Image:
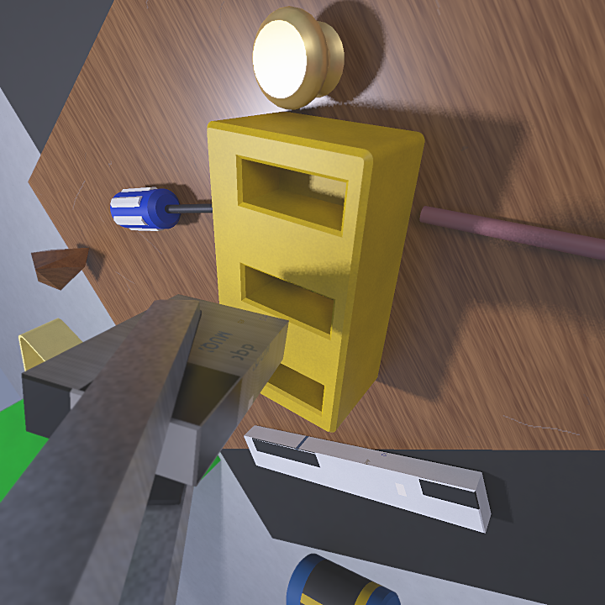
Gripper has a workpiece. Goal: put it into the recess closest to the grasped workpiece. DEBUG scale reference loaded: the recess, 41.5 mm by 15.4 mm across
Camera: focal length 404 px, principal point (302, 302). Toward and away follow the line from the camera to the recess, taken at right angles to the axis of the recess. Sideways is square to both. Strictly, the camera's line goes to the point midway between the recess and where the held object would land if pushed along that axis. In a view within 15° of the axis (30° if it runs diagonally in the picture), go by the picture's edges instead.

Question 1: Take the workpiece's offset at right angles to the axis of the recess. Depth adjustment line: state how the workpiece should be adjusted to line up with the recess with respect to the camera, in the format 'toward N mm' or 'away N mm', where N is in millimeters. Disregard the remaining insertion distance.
toward 3.0 mm

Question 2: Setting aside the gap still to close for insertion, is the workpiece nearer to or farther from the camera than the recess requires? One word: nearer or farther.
farther

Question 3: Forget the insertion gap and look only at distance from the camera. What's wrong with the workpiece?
Too far from the camera.

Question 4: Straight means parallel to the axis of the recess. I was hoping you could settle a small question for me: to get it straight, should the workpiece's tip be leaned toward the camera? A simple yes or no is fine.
Yes

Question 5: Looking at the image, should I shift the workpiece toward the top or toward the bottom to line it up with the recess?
Shift it toward the bottom of the image.

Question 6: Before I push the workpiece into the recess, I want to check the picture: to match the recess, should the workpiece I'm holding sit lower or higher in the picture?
lower
